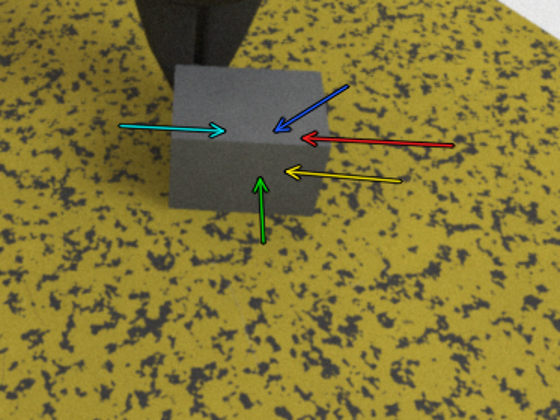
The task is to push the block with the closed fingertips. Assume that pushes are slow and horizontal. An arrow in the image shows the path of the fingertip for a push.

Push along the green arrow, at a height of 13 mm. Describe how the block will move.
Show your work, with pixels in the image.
The push goes from [263, 242] to [260, 179].
In the image, it goes mostly up.
The center of mass is at [243, 140]. Projected to the push's height, it's at [241, 155].
The push's line passes right of the center of mass.
Pushing up, right of the center of mass, turns it counterclockwise.
Answer: It slides, and turns counterclockwise by about 15° (seen from above).
